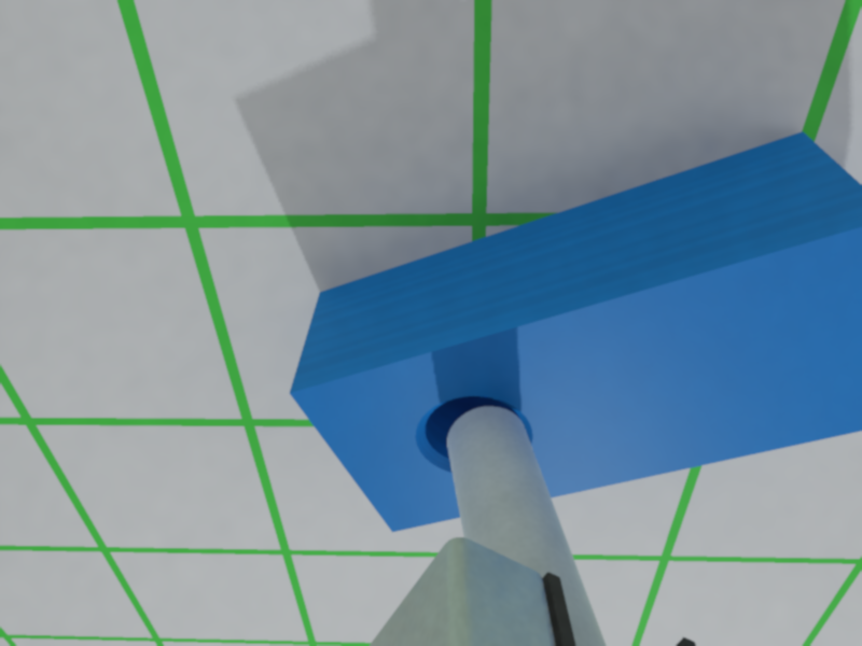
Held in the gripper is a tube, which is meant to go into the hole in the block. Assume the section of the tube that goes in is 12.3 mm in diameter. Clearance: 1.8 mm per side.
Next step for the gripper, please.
Swing the tube's back end 8° to the left and 11° further from the camera, pivoting on its tip. Shift the tube 1.9 mm to the left and 3.0 mm further from the camera. Then slide it straight in.
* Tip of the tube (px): (485, 436)
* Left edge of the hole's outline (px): (424, 438)
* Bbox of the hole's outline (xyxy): [424, 402, 523, 470]
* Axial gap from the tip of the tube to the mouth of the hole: 2.4 mm
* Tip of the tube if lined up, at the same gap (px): (474, 449)
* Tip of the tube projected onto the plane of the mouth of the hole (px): (485, 424)
